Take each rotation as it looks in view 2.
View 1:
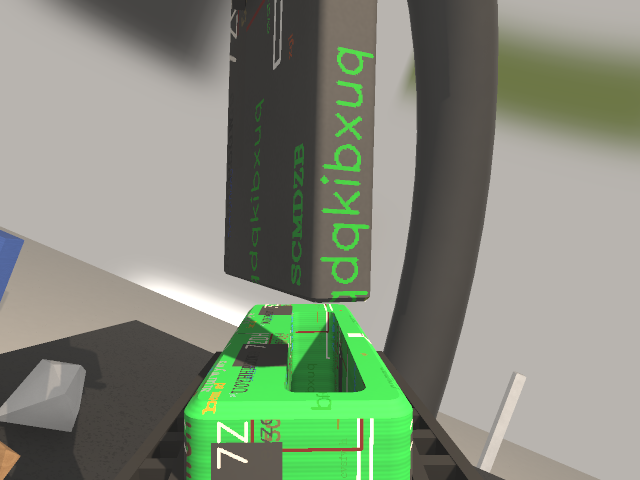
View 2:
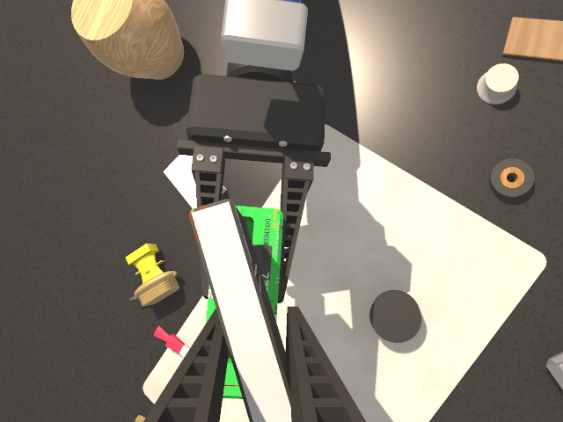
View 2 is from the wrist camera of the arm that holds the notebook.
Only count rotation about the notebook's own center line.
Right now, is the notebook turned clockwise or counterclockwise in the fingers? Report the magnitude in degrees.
18° counterclockwise
